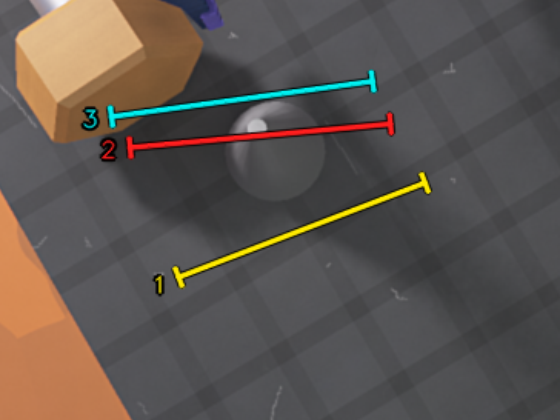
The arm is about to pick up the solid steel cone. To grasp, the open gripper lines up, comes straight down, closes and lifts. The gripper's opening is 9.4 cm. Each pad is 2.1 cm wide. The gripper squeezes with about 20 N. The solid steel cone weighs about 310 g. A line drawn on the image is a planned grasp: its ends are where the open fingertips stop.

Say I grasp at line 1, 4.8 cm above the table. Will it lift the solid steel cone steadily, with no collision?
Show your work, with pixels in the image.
Open fingertips: [178, 277] and [425, 182]
Way in: clear.
Between the pads: nothing. They close 1.6 cm to the side of it.
Answer: No
